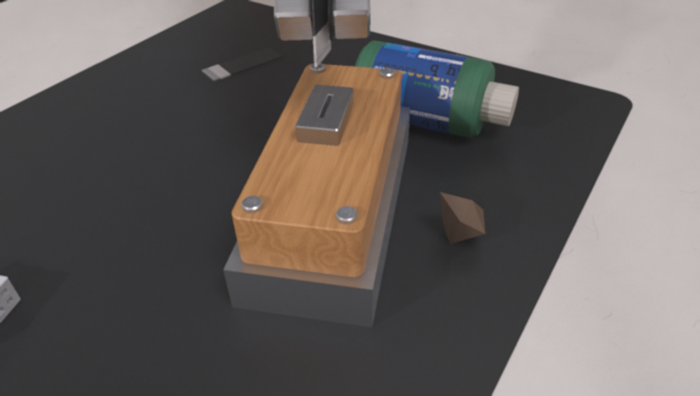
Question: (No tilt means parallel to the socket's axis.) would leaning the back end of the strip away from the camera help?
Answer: no
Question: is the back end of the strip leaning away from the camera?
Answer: yes
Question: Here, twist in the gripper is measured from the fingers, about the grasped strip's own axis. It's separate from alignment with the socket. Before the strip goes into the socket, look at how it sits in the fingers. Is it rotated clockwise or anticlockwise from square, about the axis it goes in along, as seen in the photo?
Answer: It's rotated clockwise from square.
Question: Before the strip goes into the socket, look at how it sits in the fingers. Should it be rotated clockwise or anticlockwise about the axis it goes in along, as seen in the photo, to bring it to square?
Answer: It should be rotated anticlockwise.
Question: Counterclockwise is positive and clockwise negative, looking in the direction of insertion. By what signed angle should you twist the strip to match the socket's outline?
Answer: +6.0°
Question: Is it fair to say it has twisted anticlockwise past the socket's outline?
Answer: No
